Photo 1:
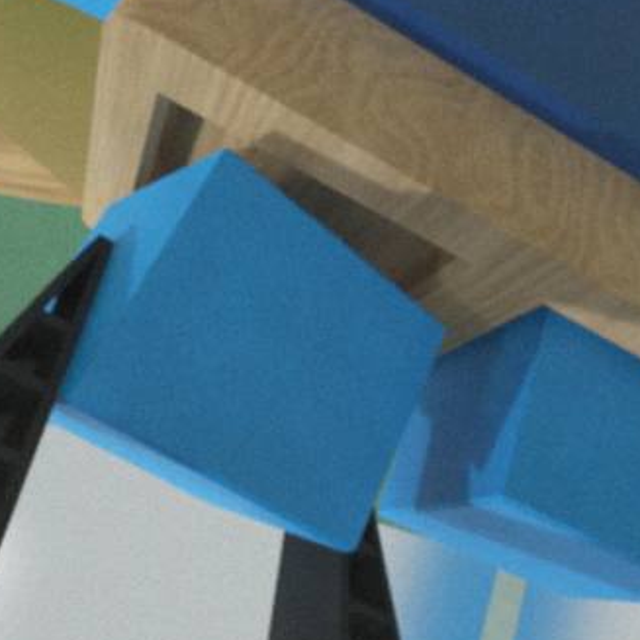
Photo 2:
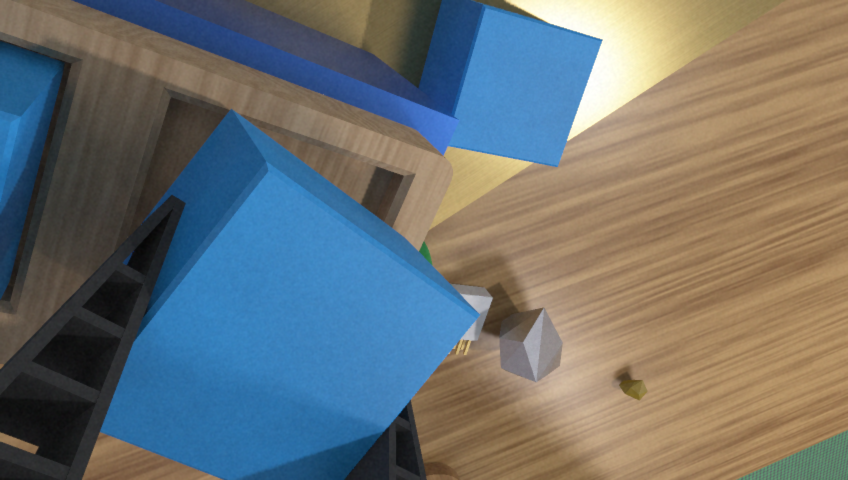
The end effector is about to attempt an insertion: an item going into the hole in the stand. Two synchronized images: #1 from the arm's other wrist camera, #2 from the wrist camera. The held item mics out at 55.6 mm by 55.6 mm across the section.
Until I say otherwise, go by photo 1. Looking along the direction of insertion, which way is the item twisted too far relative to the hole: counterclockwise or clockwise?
clockwise

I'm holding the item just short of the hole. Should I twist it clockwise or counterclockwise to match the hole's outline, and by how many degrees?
Counterclockwise, 19 degrees.

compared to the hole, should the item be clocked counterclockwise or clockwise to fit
counterclockwise

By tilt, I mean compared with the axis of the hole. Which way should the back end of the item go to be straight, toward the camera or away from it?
Toward the camera, by 4°.

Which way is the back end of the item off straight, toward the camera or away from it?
Away from the camera, by 4°.

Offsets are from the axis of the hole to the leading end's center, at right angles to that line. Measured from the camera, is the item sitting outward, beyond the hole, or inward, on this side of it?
Inward

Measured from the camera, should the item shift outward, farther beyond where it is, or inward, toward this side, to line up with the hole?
Outward

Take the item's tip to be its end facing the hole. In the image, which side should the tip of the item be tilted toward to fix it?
Left

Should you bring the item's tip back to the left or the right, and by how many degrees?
The left, 3°
